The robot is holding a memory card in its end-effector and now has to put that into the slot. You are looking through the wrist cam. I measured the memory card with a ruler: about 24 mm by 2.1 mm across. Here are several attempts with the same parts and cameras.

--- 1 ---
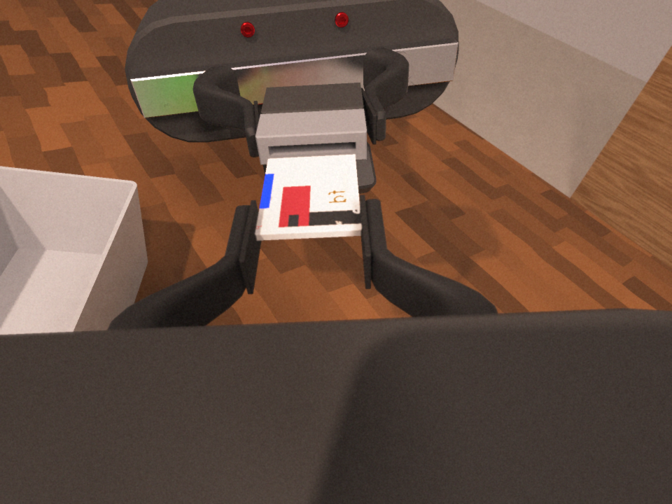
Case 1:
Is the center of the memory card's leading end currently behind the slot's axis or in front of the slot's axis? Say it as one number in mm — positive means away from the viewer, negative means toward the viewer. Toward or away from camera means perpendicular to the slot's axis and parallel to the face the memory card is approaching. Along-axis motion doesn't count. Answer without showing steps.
0.0
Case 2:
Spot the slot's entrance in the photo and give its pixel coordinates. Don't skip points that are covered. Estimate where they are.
[312, 148]
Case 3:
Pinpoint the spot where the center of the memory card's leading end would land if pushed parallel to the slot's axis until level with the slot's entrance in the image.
[312, 148]
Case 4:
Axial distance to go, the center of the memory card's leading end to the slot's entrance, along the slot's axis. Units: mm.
5.7 mm

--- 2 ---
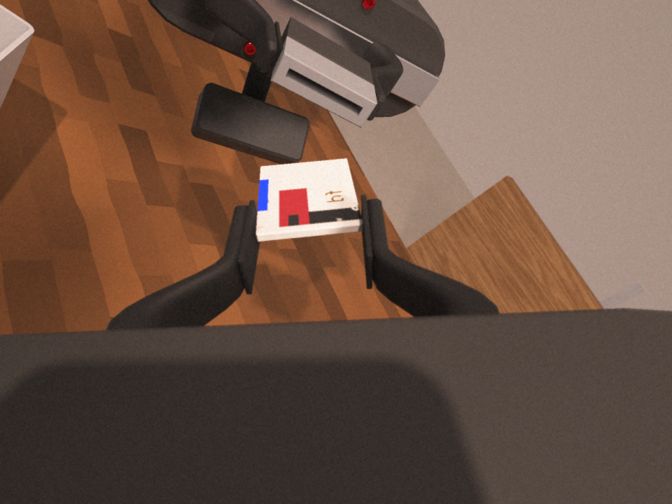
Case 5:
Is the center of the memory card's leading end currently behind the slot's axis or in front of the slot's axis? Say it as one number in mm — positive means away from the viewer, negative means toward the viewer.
11.4
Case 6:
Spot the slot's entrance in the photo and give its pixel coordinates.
[325, 92]
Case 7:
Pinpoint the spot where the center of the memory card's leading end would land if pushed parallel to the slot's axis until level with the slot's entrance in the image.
[306, 127]
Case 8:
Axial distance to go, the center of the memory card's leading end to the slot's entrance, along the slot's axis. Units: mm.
22.3 mm

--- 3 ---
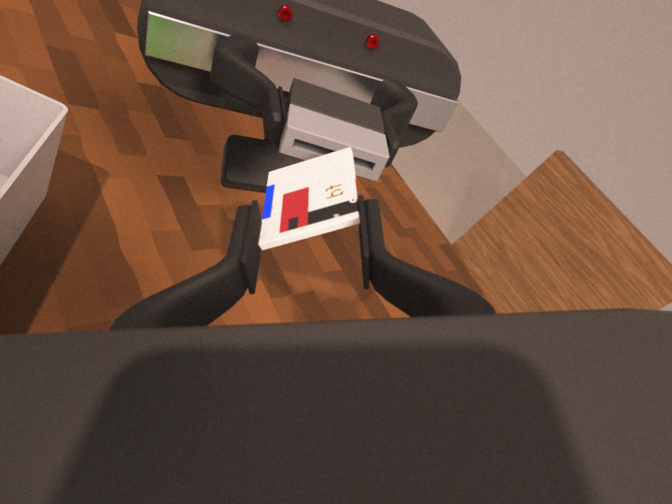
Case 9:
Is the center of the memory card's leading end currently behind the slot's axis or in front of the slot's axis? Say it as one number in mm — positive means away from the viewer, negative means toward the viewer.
-2.0
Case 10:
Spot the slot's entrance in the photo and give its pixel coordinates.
[334, 155]
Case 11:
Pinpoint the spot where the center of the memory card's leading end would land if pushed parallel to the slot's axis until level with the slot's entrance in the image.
[311, 149]
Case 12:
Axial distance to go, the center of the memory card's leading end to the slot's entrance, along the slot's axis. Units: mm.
7.1 mm
